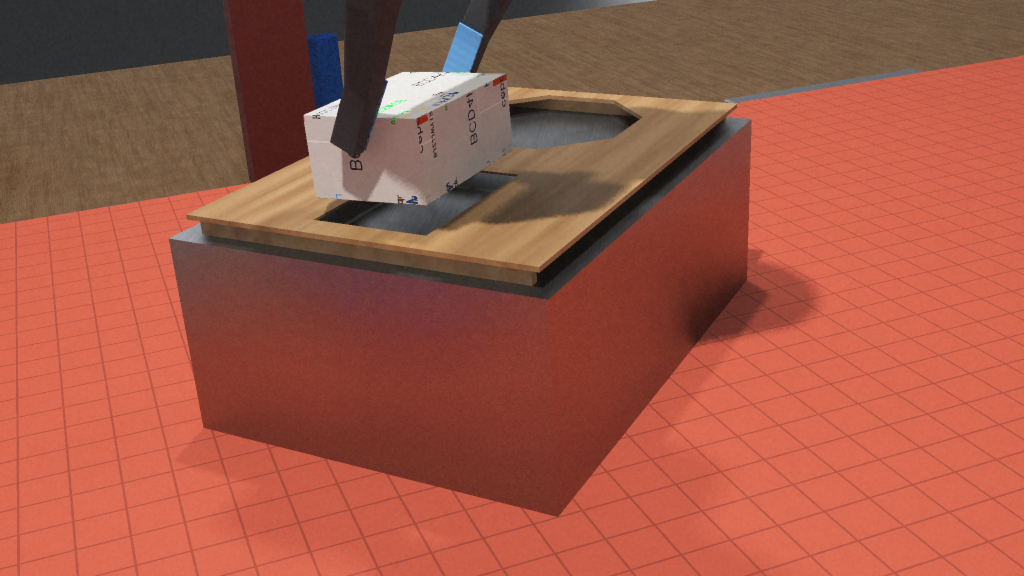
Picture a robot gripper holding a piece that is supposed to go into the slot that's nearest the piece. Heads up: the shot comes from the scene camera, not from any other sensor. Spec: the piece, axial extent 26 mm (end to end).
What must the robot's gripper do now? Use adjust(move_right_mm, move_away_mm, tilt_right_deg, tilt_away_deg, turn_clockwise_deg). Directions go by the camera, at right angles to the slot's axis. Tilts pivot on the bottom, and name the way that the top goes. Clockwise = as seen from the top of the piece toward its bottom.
adjust(-0.2, -0.1, 2, -2, 2)
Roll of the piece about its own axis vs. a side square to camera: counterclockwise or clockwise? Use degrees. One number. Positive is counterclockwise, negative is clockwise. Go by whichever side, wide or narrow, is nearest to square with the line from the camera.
-32
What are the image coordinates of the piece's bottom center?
[418, 173]
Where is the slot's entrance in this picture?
[420, 193]
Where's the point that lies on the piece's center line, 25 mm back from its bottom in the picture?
[409, 96]
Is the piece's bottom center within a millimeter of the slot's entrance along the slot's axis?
no
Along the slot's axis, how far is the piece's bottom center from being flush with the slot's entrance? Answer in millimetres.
6.9 mm
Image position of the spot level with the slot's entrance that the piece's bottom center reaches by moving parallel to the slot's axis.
[420, 193]
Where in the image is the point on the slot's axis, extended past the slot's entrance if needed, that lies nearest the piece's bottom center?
[418, 173]
